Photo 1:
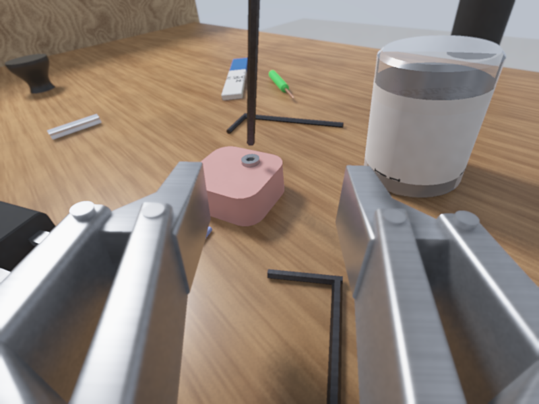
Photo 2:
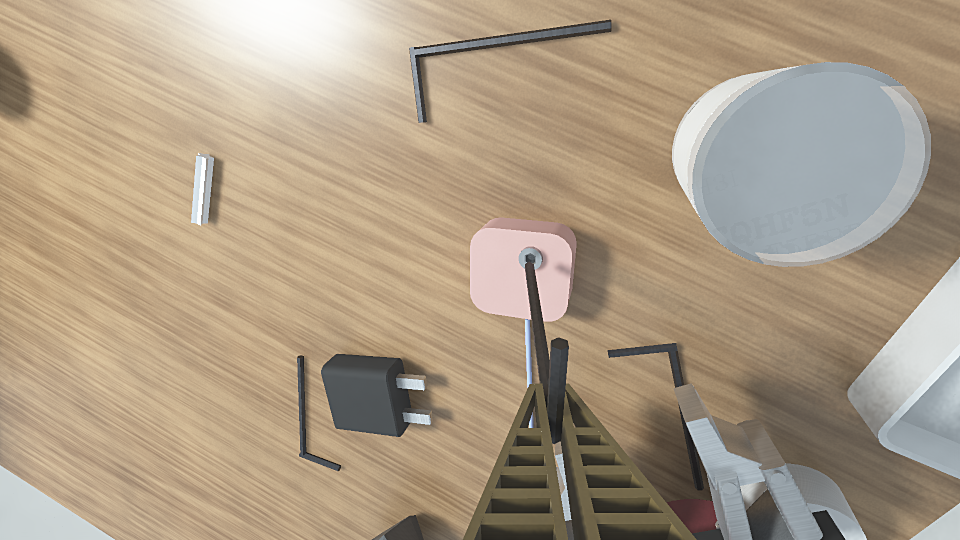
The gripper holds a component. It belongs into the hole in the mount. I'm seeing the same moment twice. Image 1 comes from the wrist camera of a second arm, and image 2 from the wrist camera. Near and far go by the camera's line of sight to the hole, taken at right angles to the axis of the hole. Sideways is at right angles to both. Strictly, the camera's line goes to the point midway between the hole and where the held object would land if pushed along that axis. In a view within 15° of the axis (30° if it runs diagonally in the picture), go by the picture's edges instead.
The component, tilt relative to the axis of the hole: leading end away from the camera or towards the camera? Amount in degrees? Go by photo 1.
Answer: 17 deg away
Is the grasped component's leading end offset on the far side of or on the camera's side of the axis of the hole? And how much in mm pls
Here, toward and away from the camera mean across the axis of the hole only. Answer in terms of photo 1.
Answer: 0.3 mm to the camera's side
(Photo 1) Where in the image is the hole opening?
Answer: [250, 158]
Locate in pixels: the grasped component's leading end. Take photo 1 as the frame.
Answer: [250, 143]
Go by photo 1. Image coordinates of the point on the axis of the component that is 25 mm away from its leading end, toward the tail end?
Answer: [251, 102]
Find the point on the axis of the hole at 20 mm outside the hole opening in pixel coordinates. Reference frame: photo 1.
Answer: [244, 122]
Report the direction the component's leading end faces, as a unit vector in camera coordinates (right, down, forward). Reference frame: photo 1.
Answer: [-0.07, 0.56, 0.82]
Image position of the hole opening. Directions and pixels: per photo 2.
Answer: [530, 259]
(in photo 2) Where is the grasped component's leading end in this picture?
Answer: [529, 265]
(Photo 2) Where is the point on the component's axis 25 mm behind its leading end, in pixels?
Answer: [534, 302]
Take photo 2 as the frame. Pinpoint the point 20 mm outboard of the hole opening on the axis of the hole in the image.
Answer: [519, 277]
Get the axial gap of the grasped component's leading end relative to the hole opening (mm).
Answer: 8.6
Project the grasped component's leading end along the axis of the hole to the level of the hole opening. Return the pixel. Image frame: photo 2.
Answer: [533, 258]
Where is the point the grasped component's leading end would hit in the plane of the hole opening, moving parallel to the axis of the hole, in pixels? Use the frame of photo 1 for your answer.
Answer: [253, 158]
